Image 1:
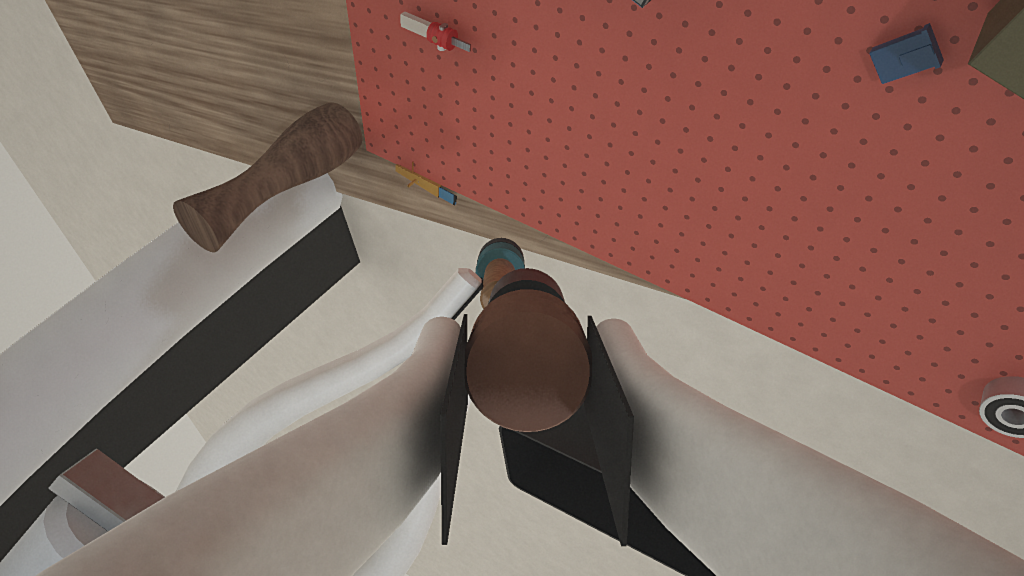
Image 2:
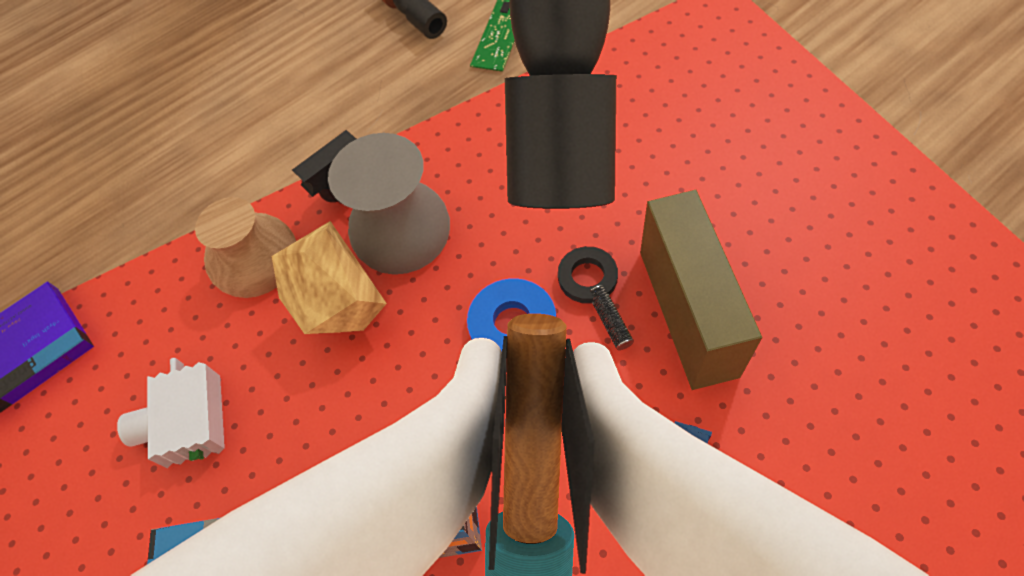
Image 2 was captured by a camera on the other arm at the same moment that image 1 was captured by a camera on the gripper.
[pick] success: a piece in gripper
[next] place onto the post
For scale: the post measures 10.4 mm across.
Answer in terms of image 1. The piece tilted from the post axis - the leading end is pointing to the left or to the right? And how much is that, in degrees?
right, 1°
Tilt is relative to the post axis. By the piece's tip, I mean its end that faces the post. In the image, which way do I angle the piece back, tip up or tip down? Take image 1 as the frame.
Tip up
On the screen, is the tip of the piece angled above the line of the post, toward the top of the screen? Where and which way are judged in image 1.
No
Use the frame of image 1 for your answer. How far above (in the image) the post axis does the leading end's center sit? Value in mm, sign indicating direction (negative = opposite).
2.8
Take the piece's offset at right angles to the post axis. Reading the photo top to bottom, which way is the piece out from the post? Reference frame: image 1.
Toward the top
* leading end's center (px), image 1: (526, 305)
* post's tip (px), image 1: (498, 299)
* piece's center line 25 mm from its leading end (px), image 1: (527, 325)
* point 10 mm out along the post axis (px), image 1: (497, 307)
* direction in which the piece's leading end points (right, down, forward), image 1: [0.02, -0.15, 0.99]
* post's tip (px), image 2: (537, 321)
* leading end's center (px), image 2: (560, 201)
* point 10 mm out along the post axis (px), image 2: (539, 265)
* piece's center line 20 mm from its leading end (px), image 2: (560, 83)
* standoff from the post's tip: 20.0 mm
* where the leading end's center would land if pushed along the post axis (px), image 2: (556, 309)
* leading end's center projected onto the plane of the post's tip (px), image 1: (524, 289)
